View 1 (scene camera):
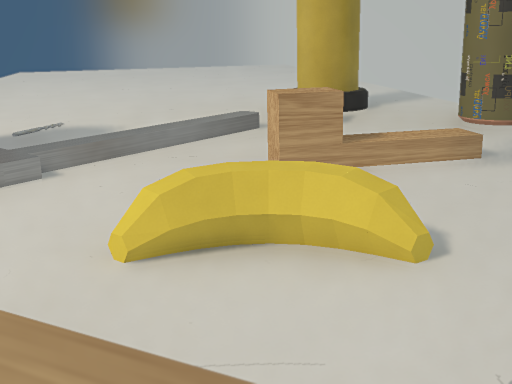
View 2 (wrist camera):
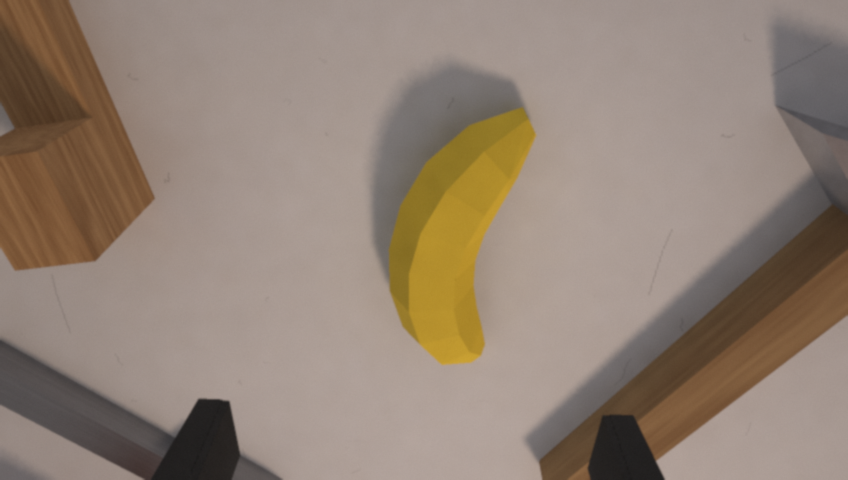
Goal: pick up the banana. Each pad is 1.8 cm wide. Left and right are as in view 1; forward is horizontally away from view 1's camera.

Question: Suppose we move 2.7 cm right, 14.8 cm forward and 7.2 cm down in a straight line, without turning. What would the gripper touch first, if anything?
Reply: Nothing
